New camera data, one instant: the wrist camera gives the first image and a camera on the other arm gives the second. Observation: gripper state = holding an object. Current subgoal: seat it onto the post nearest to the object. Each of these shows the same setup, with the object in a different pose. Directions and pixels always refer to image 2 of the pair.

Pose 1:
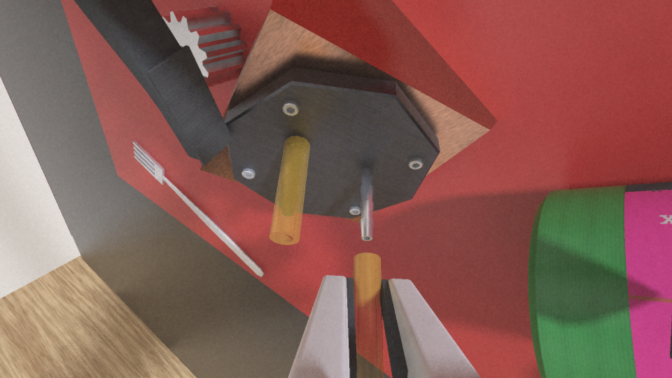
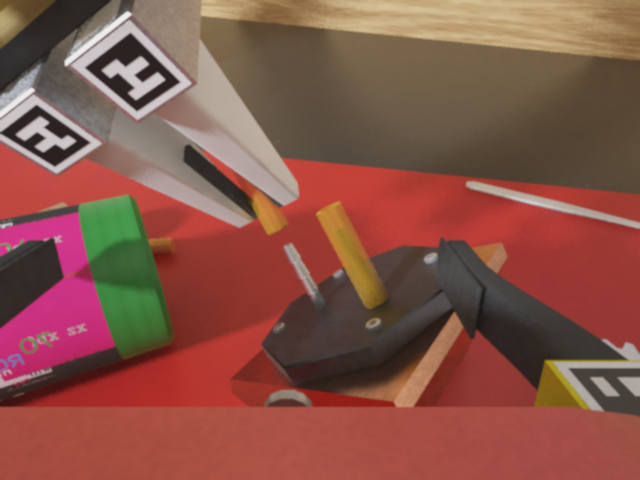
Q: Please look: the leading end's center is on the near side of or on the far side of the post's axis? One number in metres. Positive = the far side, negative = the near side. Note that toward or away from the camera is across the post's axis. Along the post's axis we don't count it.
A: 0.0000

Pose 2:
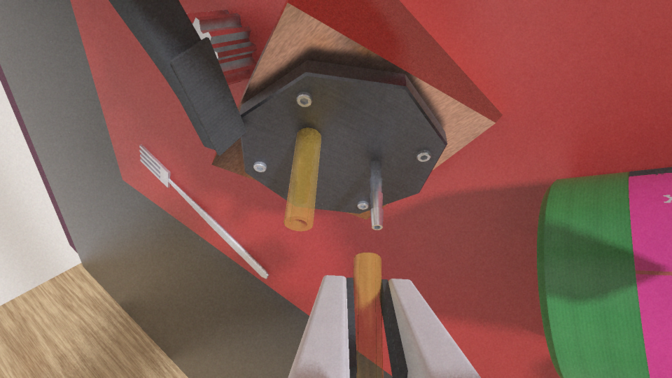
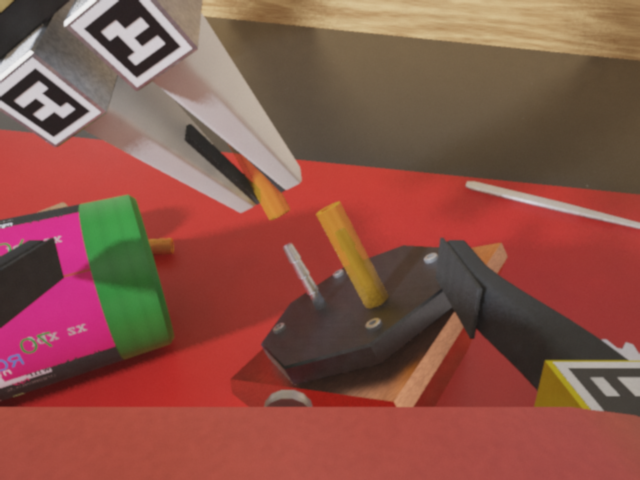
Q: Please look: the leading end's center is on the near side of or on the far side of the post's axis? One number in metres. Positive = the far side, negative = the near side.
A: -0.0011

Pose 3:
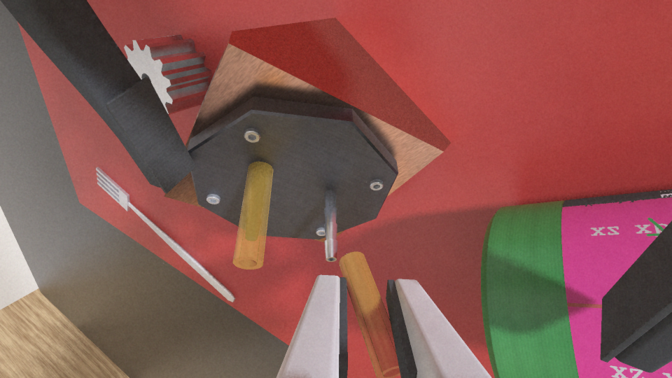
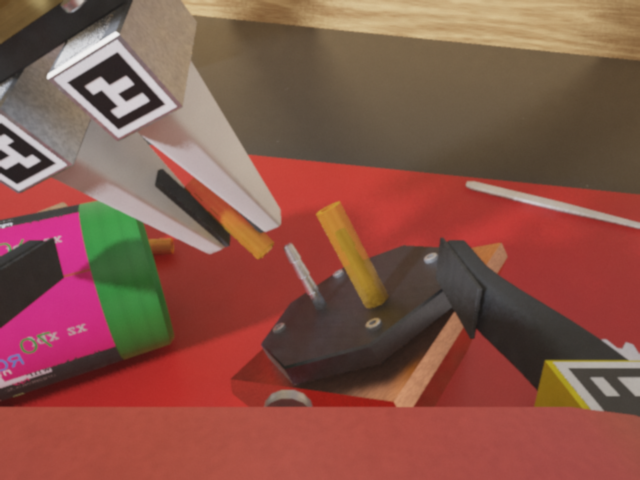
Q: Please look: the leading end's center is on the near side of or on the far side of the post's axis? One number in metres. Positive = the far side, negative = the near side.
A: -0.0016

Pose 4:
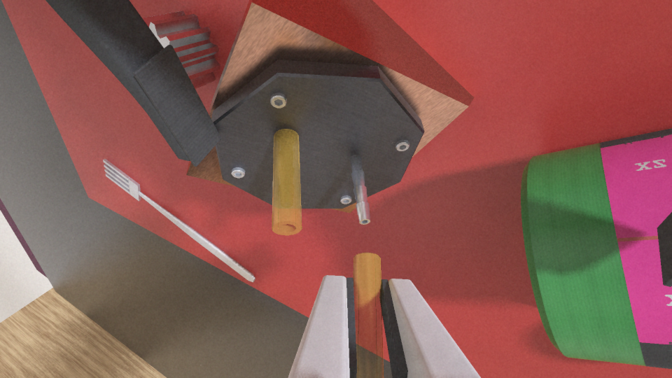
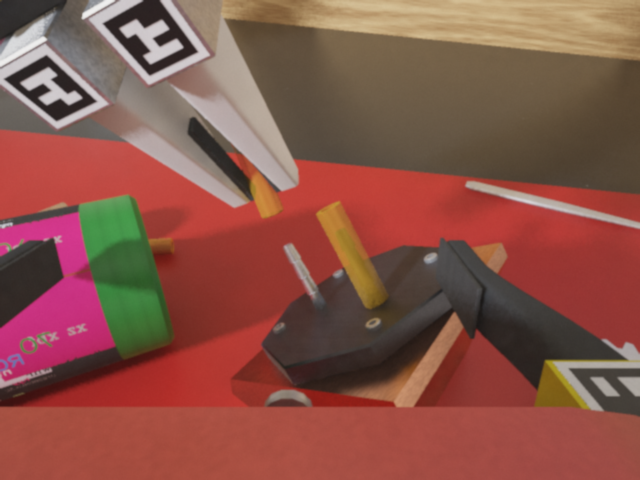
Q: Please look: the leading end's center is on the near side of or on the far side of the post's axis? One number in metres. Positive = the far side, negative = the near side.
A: 0.0003

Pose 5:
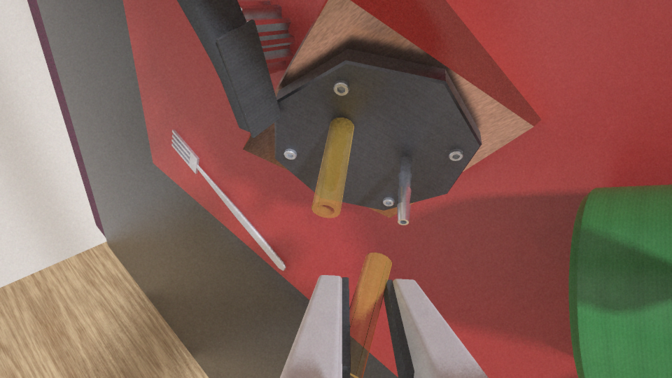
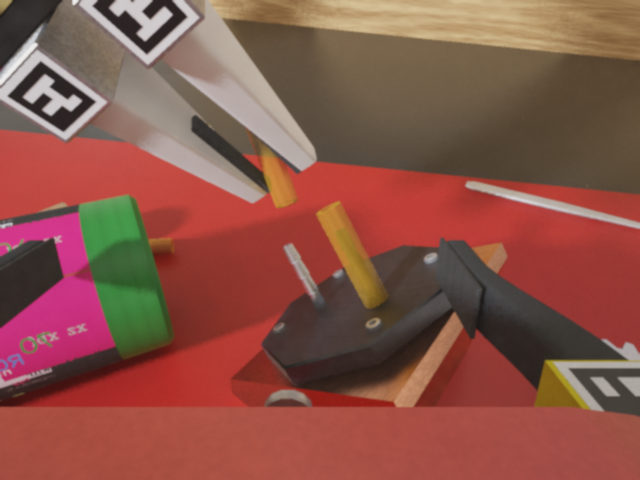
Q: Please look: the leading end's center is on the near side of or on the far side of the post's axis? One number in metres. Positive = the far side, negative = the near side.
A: 0.0000
